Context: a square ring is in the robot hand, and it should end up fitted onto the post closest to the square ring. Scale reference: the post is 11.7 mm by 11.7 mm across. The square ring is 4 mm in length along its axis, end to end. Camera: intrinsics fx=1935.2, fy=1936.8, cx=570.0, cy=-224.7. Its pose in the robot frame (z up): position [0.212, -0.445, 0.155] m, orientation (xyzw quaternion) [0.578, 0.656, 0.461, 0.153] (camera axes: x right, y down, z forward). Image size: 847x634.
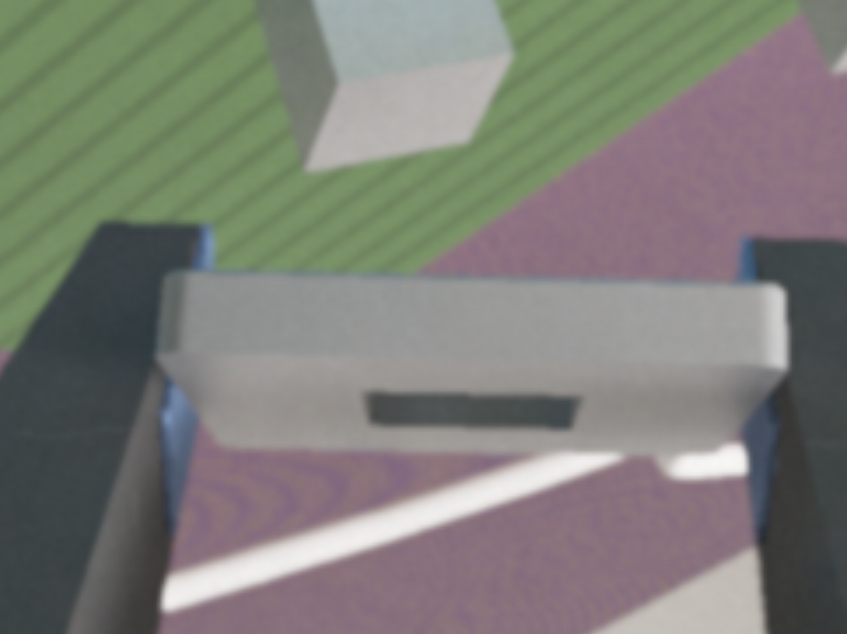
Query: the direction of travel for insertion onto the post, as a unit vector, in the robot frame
[0.00, 0.00, -1.00]

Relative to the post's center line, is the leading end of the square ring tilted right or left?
Right

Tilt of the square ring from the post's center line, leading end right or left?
Right

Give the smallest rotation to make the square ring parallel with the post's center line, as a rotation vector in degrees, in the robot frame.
[-17, -13, 0]

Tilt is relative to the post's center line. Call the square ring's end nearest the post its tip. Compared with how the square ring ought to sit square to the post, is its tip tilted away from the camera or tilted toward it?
Toward it

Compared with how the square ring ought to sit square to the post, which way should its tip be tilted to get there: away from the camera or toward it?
Away from the camera

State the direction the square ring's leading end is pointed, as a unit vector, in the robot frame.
[-0.22, 0.29, -0.93]

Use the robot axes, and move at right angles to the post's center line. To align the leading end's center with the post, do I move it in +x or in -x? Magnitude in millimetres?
0.0 mm

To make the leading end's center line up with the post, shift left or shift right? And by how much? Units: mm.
0.4 mm right

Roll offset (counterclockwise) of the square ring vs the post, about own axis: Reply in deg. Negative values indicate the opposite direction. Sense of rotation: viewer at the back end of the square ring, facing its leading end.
+16

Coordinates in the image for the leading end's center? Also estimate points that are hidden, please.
(474, 337)

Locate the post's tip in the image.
(407, 114)

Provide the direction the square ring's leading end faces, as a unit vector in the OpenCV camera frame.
[0.01, -0.89, 0.46]

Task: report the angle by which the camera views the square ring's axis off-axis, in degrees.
79

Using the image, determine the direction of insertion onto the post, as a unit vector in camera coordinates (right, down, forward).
[-0.33, -0.78, 0.53]

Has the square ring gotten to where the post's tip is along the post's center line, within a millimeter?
No

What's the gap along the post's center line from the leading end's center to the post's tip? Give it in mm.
15.2 mm

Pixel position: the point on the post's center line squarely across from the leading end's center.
(480, 335)

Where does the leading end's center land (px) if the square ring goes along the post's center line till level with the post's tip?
(401, 115)

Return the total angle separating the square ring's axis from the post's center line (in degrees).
21
